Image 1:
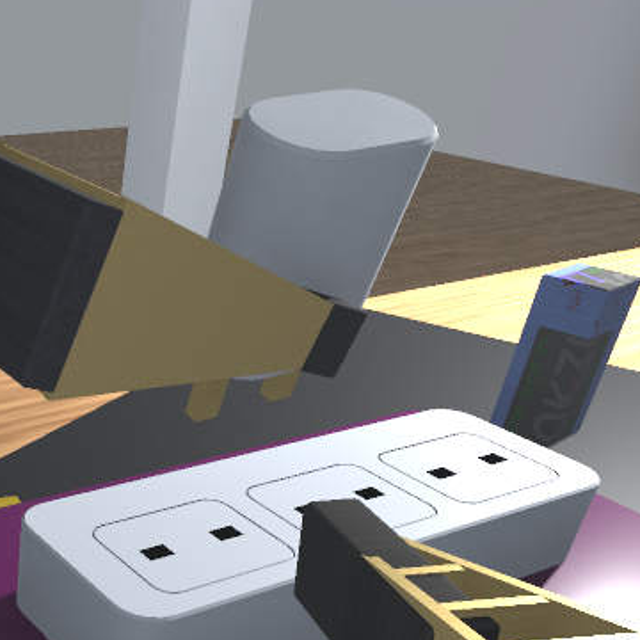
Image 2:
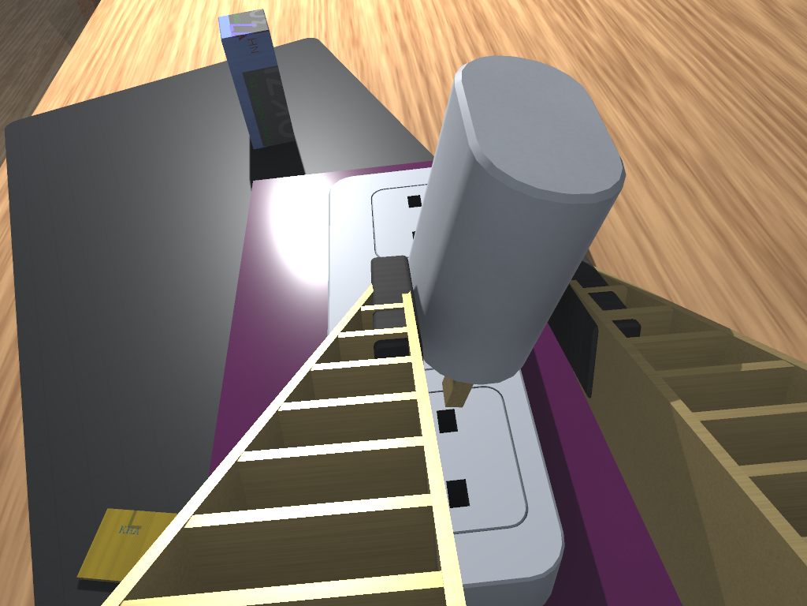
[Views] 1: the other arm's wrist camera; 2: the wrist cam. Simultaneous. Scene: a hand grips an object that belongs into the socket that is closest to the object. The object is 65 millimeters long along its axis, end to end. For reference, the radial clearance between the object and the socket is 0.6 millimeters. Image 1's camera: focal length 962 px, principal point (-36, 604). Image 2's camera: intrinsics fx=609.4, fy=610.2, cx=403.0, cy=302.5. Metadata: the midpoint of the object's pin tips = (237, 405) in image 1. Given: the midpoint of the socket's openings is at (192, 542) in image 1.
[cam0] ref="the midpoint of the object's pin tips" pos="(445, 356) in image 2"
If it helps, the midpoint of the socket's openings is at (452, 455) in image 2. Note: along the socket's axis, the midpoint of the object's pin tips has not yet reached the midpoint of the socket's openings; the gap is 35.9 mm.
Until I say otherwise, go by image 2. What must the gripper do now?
Tilt the object's top 14 deg left, pivoting on its tip. Shift the object 0.6 mm right and 6.4 mm towards the camera. Then guide it straight in.
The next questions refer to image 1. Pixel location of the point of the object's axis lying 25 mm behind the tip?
(272, 311)
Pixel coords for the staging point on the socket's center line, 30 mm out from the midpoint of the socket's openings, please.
(212, 433)
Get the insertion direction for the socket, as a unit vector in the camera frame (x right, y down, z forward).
[-0.02, 0.82, 0.57]
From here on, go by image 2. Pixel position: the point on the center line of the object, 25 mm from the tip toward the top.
(472, 286)
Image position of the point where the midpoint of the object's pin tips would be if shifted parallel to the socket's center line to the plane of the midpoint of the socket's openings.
(449, 434)
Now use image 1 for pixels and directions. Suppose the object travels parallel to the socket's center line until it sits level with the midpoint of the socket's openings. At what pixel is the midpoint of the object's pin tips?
(212, 537)
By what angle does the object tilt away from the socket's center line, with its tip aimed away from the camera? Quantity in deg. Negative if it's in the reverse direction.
12
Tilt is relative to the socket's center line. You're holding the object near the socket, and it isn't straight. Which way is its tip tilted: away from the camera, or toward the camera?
away
